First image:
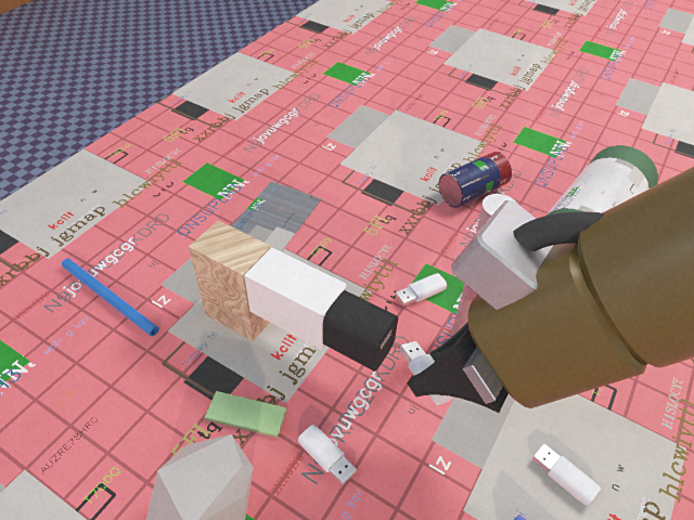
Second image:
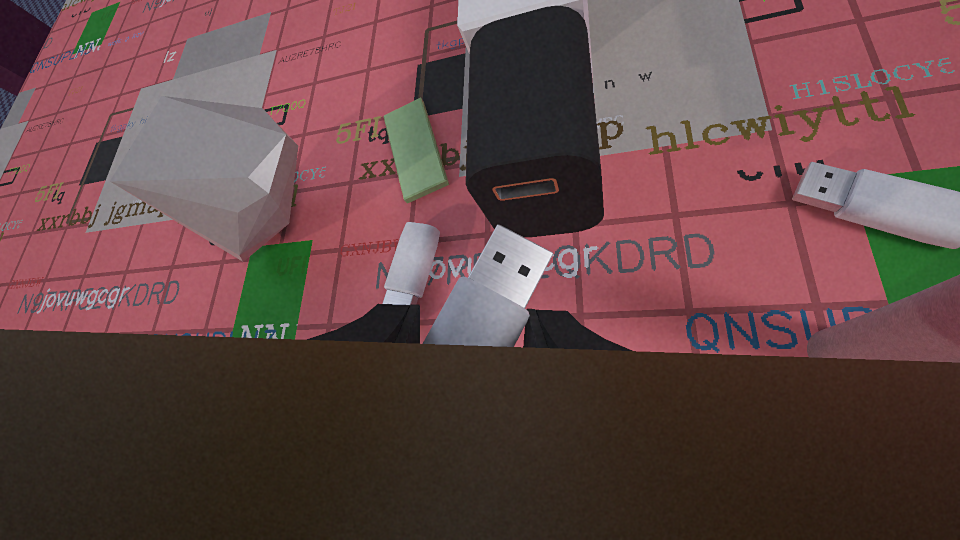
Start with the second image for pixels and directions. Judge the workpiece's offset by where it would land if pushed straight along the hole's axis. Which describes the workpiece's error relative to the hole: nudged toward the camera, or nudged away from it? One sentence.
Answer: It's nudged toward the camera.
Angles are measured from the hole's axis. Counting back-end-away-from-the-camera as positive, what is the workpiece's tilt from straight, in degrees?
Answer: 6 degrees
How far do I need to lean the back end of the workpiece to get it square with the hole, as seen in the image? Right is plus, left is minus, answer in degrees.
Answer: 29°
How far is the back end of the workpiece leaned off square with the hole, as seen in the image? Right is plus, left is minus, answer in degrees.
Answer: -29°
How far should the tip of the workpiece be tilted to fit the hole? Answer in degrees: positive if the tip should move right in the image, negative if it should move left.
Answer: -29°
